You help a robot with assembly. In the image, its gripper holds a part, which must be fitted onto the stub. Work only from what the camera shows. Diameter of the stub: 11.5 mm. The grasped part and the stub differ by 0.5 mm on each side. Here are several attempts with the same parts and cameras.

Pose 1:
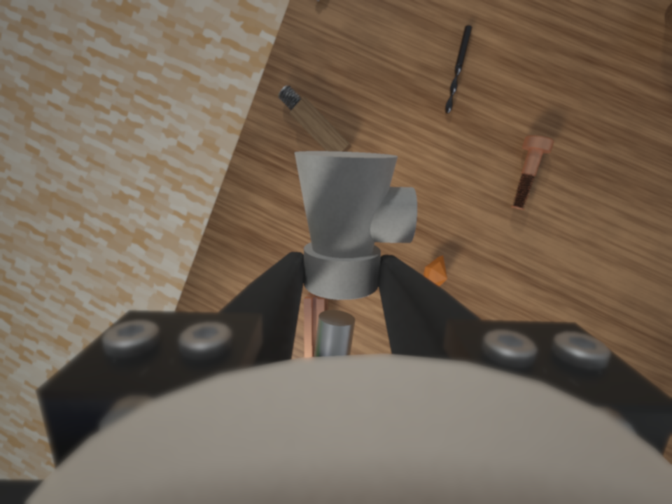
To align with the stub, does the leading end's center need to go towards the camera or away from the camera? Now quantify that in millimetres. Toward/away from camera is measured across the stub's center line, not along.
Towards, 4 mm
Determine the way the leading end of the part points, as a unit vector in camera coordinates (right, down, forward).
[-0.03, 0.95, 0.31]

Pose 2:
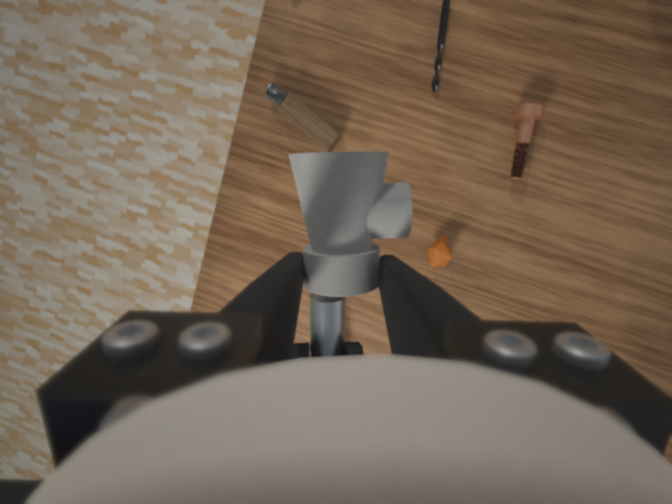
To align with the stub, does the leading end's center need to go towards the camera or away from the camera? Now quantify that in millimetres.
0 mm
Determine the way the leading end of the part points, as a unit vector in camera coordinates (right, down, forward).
[0.02, 0.97, 0.24]

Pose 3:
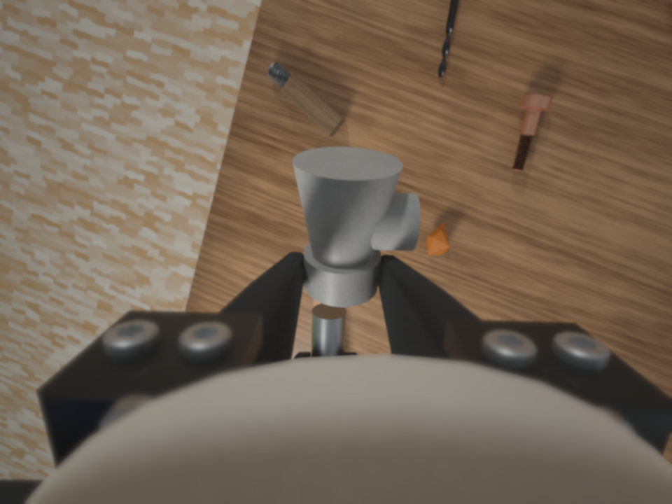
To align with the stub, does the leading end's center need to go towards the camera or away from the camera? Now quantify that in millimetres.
Away, 2 mm
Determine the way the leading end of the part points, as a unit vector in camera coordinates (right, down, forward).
[-0.04, 0.86, 0.51]

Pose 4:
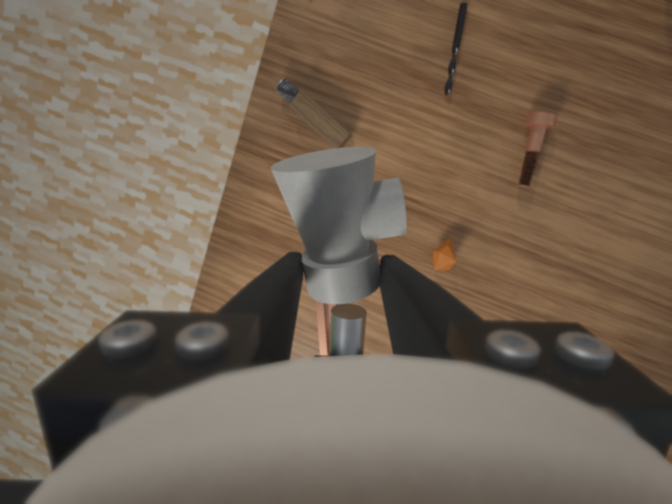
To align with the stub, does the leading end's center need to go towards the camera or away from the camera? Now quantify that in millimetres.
Towards, 1 mm
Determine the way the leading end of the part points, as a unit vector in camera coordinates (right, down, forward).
[0.15, 0.90, 0.41]

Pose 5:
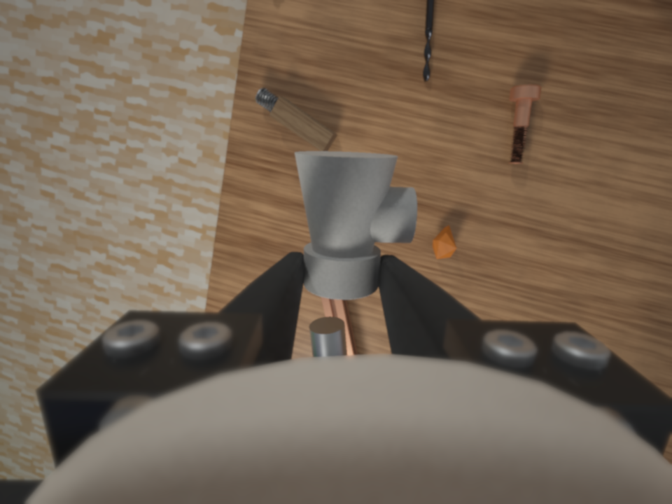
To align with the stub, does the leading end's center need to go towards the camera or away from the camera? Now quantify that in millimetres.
Towards, 1 mm
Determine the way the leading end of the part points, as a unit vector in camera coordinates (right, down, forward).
[-0.03, 0.95, 0.31]

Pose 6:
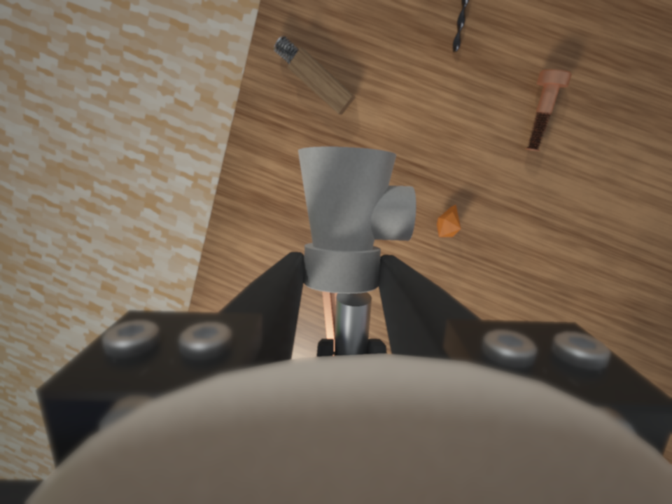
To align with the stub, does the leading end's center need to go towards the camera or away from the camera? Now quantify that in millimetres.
Away, 2 mm
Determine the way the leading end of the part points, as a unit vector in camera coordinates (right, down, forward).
[-0.05, 0.99, 0.16]

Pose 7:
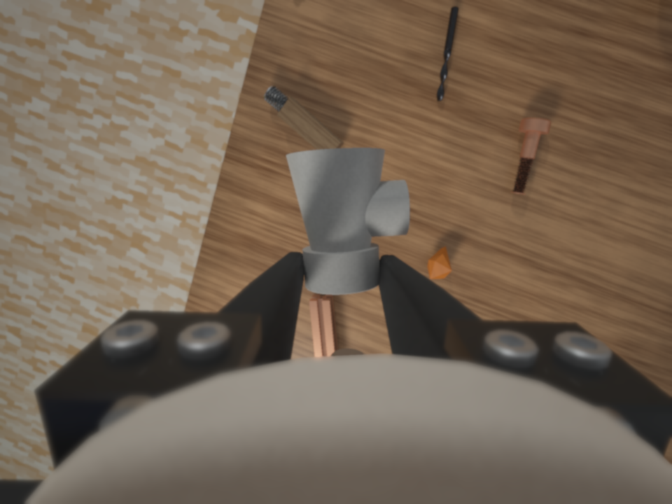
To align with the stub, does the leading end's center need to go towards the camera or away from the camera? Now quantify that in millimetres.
Towards, 10 mm
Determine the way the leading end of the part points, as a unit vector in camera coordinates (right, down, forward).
[0.05, 0.98, 0.18]

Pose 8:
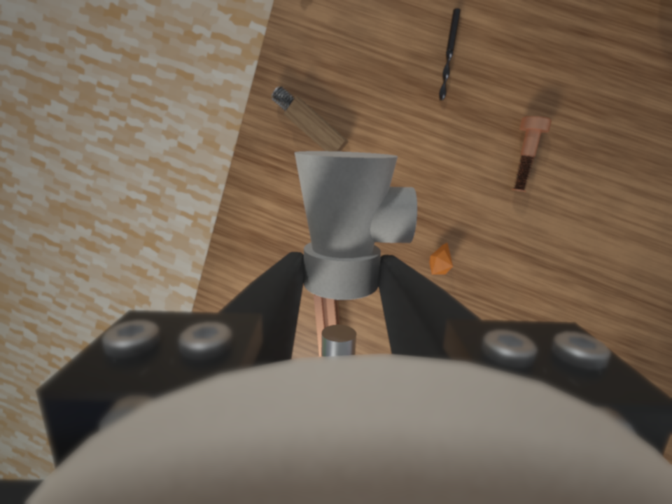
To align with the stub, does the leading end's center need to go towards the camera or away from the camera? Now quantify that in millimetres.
0 mm
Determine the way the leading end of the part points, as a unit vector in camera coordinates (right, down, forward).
[-0.03, 0.95, 0.31]
